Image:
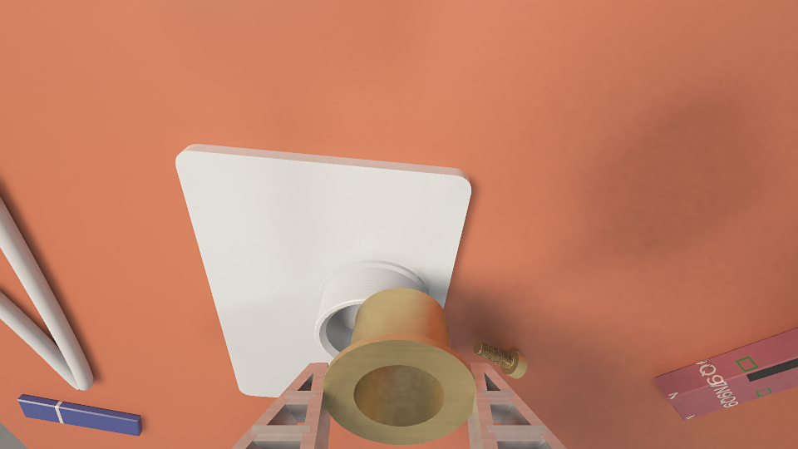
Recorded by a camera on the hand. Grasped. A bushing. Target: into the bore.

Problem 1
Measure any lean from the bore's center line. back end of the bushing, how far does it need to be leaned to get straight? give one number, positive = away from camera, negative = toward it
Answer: +8°
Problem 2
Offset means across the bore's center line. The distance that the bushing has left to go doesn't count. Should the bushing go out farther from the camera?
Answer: Yes
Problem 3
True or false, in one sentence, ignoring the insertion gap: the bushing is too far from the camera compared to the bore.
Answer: False, it is not too far from the camera.
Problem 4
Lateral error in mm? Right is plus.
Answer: 10.0 mm
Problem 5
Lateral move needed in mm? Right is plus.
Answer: -10.0 mm
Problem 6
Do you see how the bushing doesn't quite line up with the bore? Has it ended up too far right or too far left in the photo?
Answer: It's ended up too far right.
